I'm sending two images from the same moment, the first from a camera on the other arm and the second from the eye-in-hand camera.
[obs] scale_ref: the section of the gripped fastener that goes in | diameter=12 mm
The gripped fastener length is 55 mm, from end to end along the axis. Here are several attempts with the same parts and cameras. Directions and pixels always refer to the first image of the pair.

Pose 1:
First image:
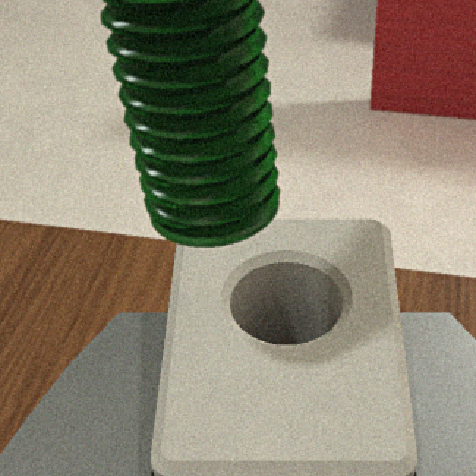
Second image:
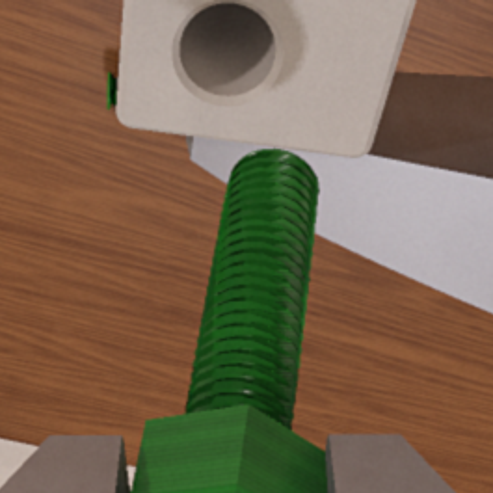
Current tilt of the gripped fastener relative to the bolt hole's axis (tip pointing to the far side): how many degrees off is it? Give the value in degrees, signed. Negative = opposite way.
-7
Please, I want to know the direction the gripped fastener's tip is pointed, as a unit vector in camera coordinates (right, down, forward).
[0.08, 0.68, 0.73]

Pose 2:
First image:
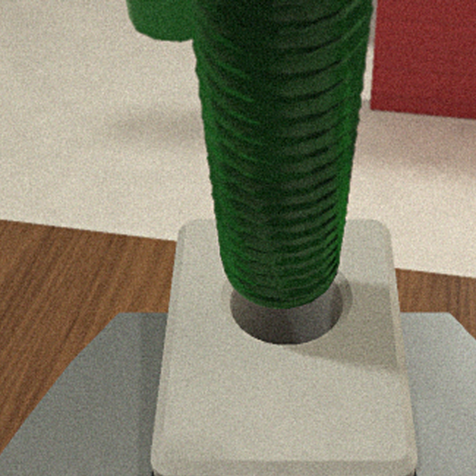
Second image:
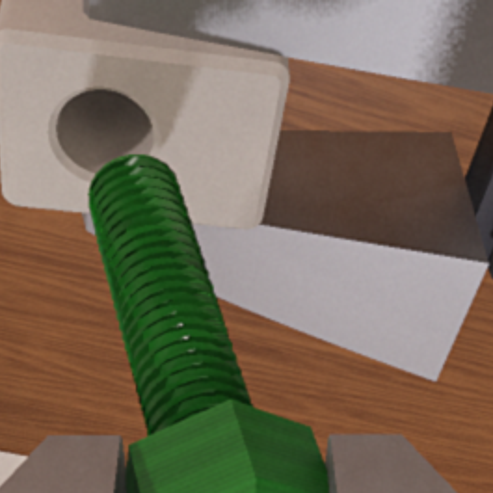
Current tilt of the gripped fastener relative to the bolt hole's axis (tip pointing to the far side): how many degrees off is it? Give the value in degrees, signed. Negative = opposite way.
+14
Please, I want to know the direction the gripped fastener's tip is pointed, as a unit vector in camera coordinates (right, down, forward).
[0.00, 0.38, 0.92]

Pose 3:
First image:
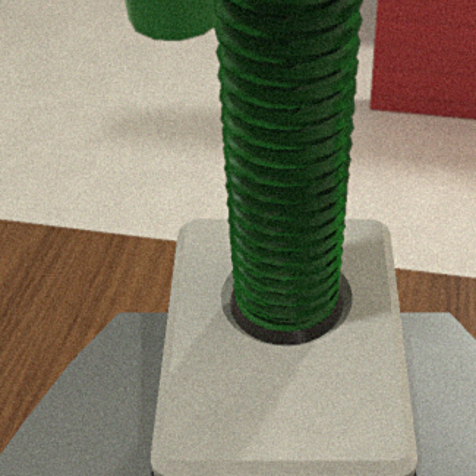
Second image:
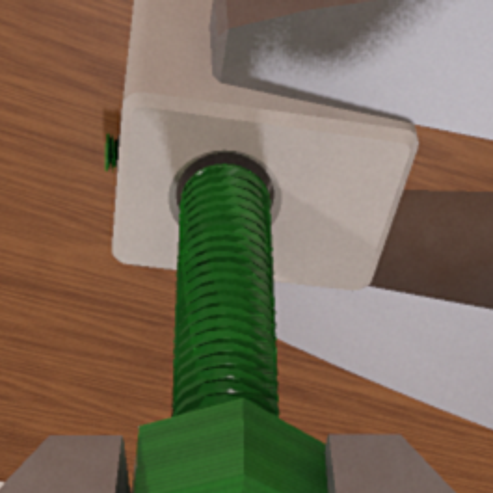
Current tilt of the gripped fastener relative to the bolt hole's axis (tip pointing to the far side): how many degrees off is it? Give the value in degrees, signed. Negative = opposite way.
0
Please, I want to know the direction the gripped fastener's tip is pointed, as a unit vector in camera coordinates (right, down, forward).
[0.00, 0.59, 0.80]
